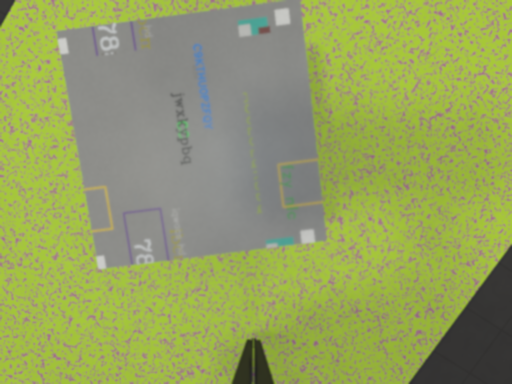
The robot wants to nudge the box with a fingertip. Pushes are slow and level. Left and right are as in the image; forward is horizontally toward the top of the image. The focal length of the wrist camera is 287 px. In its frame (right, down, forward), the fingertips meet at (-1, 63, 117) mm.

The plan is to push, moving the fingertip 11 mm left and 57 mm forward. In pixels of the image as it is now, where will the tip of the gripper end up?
(225, 207)

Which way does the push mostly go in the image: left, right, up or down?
up

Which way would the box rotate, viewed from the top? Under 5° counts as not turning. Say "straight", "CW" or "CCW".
straight
